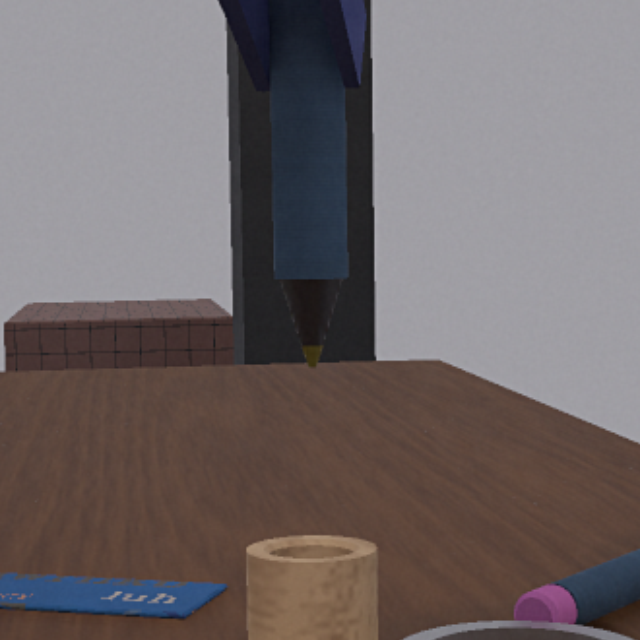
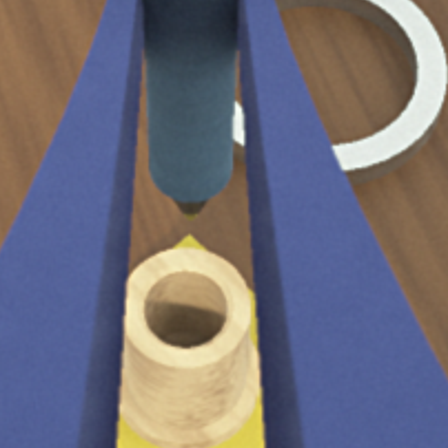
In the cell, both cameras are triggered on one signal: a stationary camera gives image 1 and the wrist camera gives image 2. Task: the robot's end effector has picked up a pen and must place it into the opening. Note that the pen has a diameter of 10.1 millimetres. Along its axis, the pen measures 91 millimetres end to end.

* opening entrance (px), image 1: (311, 548)
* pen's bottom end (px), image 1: (312, 367)
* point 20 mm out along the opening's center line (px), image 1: (308, 405)
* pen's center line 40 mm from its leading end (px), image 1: (307, 71)
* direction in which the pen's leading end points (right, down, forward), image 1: [0.02, 0.99, 0.10]
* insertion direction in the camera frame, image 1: [0.02, 0.99, 0.10]
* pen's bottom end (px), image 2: (190, 217)
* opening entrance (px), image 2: (185, 306)
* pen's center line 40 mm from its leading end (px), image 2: (190, 27)
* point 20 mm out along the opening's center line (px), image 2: (185, 234)
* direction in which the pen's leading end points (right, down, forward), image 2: [0.00, 0.65, 0.76]
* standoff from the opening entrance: 25 mm
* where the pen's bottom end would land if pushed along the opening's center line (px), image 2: (190, 309)
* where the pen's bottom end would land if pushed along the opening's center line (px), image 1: (315, 549)

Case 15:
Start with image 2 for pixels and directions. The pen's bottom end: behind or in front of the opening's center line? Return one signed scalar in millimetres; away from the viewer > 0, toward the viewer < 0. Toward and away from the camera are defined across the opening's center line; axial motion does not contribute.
0

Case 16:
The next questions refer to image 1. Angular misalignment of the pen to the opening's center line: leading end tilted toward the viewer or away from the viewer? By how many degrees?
0°
